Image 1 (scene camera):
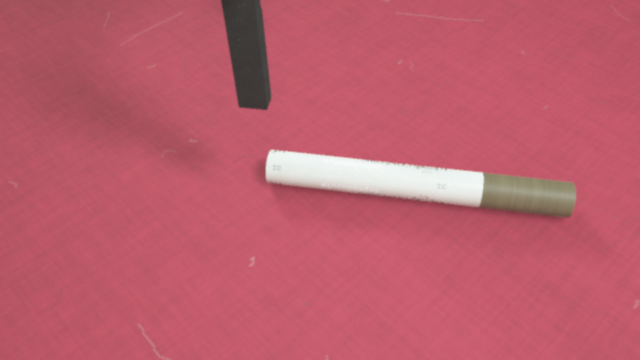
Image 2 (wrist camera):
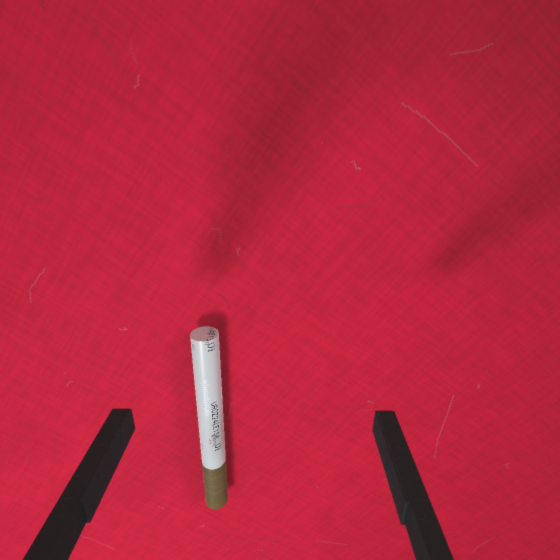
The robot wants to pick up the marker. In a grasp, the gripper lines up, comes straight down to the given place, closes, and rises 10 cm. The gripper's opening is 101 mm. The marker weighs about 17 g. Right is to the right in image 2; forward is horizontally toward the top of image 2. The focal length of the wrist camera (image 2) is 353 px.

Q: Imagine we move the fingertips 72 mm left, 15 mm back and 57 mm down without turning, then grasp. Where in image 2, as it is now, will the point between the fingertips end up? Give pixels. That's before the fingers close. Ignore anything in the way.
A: [138, 365]

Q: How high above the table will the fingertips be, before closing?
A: 10 mm

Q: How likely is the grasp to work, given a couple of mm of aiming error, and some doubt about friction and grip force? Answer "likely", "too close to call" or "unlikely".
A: too close to call

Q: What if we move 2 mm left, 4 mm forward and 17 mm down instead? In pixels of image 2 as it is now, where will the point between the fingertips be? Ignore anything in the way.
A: [251, 385]

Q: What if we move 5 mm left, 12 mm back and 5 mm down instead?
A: [244, 431]

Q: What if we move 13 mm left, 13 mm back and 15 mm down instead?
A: [228, 416]
